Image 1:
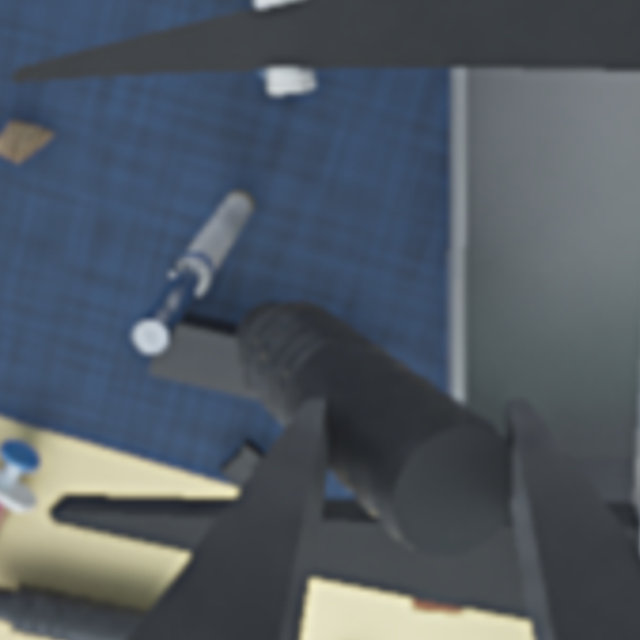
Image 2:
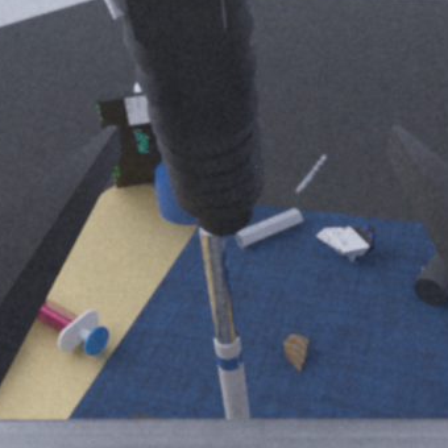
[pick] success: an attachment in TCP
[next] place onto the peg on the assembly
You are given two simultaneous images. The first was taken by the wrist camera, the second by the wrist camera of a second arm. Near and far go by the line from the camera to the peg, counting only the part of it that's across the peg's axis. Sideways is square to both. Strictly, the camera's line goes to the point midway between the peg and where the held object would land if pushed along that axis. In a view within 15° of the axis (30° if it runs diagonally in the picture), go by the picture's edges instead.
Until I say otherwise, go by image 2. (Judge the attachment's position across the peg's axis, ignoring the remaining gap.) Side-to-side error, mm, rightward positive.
4.1 mm
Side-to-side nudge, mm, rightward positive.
-4.1 mm
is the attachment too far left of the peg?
no
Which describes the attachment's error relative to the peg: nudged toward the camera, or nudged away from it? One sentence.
It's nudged toward the camera.
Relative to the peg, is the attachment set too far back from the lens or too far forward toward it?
Too far forward toward the lens, 30.1 mm.
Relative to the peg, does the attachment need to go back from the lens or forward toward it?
Back from the lens, 30.1 mm.
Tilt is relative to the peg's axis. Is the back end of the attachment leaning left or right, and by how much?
Left, 2°
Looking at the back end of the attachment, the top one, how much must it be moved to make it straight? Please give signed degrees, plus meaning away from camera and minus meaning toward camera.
+25°
